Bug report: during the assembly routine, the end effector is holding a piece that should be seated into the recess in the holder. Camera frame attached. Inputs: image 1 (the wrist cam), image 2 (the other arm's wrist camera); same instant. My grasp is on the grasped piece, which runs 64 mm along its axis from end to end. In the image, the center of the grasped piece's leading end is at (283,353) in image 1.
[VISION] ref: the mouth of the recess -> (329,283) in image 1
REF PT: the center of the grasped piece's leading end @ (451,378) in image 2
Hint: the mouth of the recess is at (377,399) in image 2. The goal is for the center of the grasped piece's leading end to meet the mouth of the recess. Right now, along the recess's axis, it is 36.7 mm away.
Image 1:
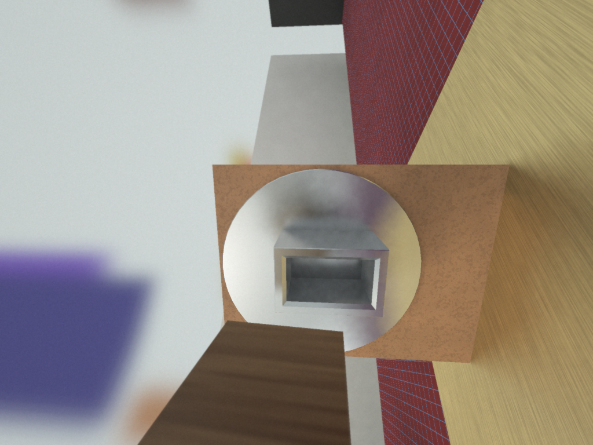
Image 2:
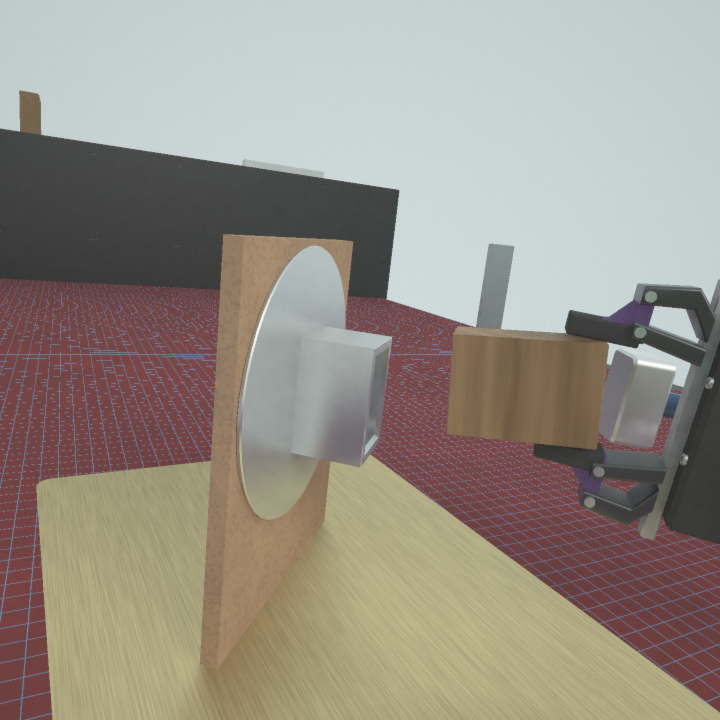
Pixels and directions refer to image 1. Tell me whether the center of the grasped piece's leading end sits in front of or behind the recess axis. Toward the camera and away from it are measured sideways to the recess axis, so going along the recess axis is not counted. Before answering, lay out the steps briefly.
Image 1: leading end at (283,353), recess at (329,283)
Image 2: leading end at (451,378), recess at (377,399)
Let g be the gap along the axis, d the offset away from image 1's camera, and s the offset to the right in image 1
s ≈ -20.2 mm
In image 1 it looks 25.0 mm out along the axis: 0.46 g + 0.87 d + 0.15 s = 25.0
In image 2 it looks 32.5 mm out along the axis: 0.98 g - 0.19 d + 0.06 s = 32.5
Solving: g = 36.9 mm, d = 12.7 mm
Final answer: behind
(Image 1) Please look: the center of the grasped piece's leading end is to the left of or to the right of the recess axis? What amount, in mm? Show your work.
Leading end at (283,353), recess at (329,283)
Gap along the axis ≈ 36.7 mm
Pushed straight in, it lands at (291,302)
Its miss has a component of 37.3 px to the left
Scale that way ≈ 1.84 px/mm
Offset = 37.3 / 1.84 = 20.3 mm
Final answer: 20.3 mm left
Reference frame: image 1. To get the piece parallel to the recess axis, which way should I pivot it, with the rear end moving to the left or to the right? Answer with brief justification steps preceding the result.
Leading end at (283,353)
30 mm back along its center line: (262,431)
If it were straight, that would be at (270,435)
The difference has a component of 8.3 px to the left
At about 3.56 px/mm, that's 8.3 / 3.56 = 2.3 mm
Its rear end leans asin(2.3 / 30) = 4° that way, so its leading end points to the right
Final answer: right
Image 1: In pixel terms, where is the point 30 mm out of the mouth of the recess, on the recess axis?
(334,317)
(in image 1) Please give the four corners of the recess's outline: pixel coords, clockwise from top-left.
(285,259), (376,261), (372,306), (286,303)
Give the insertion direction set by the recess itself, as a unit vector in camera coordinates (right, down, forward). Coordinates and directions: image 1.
[0.07, -0.23, 0.97]
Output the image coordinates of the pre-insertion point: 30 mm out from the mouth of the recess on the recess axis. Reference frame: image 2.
(435,410)
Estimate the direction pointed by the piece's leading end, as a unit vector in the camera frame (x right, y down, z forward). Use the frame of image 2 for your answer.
[-0.97, -0.08, 0.22]
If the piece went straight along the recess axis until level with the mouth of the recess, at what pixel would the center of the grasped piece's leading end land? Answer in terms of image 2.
(376,365)
